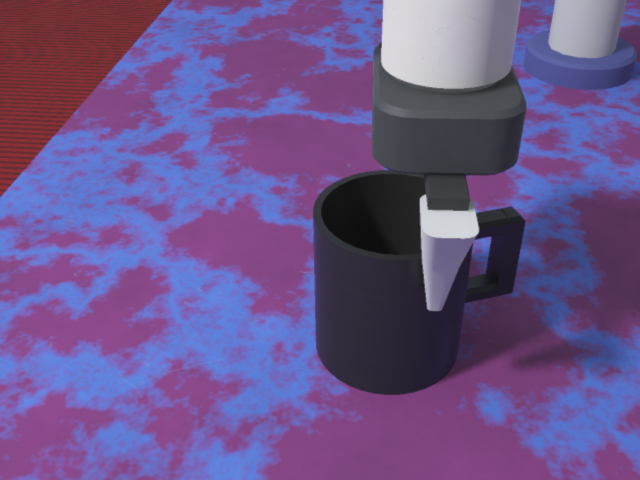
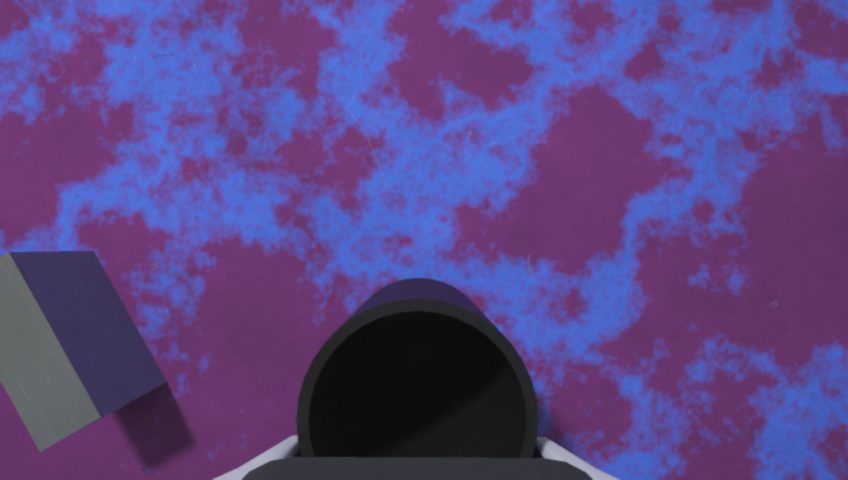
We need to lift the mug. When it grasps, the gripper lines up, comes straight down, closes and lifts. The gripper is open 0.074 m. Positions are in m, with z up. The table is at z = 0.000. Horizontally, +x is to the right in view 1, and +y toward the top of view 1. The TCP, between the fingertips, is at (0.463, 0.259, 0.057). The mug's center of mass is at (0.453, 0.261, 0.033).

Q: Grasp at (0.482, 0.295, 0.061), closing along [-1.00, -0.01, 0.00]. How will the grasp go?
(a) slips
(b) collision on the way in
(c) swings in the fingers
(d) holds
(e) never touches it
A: b
